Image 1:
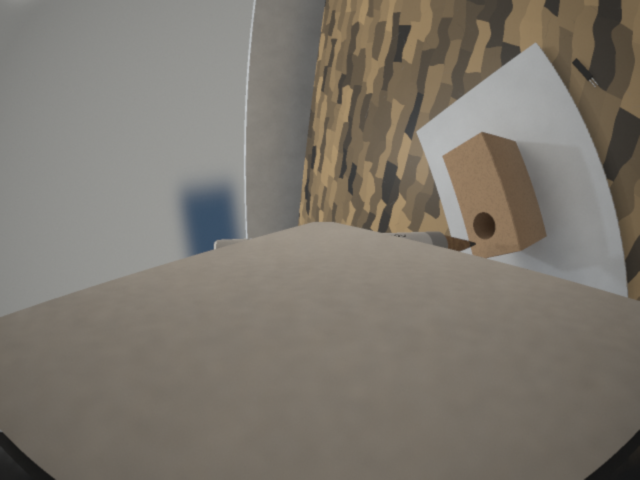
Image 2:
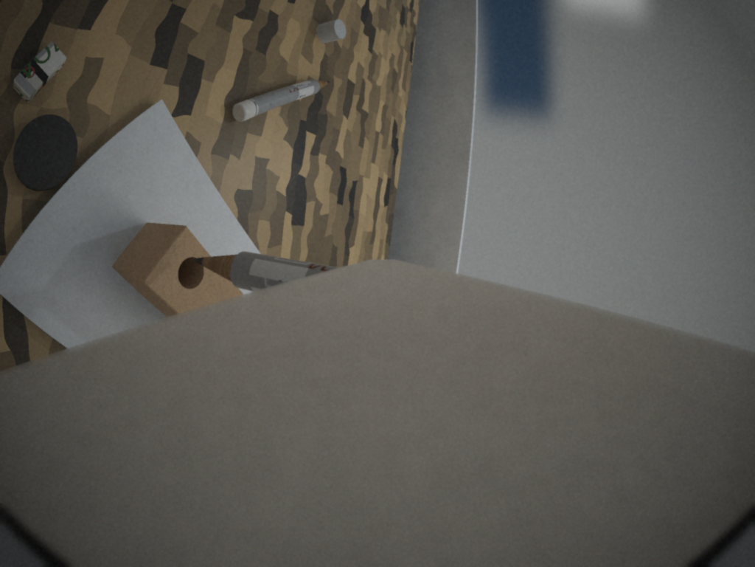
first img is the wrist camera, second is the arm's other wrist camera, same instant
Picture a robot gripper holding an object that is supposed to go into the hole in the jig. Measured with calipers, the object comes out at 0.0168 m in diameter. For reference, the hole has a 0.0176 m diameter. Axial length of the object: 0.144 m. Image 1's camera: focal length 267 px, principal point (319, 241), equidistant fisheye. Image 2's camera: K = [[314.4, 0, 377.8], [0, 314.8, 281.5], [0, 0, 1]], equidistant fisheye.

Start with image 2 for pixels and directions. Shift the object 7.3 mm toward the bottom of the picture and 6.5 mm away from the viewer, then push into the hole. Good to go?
No. Swing the object's back end 10° toward the viewer, pivoting on its leading end. Then make that move, and push it straight in.
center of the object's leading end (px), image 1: (475, 243)
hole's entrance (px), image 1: (484, 225)
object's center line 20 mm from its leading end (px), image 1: (453, 245)
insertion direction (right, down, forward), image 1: [0.90, -0.17, 0.40]
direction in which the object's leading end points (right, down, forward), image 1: [0.96, -0.04, 0.29]
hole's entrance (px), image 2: (191, 273)
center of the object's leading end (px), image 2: (195, 259)
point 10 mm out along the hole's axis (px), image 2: (200, 275)
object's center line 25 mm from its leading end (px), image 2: (229, 267)
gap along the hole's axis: 10.8 mm
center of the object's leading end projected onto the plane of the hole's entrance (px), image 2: (185, 257)
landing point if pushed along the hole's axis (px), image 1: (483, 240)
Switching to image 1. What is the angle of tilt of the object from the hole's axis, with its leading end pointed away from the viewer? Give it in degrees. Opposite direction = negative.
-6
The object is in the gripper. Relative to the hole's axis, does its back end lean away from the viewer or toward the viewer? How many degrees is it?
away, 6°
